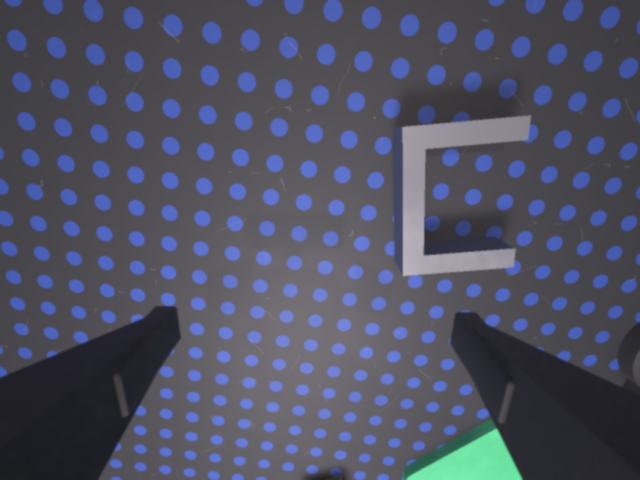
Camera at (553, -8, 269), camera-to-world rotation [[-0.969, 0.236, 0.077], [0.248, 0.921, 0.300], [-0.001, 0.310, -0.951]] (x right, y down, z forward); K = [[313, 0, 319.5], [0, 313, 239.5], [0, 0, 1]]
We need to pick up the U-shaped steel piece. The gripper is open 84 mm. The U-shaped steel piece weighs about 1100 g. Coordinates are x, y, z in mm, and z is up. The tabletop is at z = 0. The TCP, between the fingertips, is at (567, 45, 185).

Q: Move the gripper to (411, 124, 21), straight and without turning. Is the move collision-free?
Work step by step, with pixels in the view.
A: Path of the gripper's tip: (316, 325) to (521, 252)
Height above the table: 185 mm to 21 mm
After 225 mm, a finger hits the U-shaped steel piece at (456, 259).
Answer: No
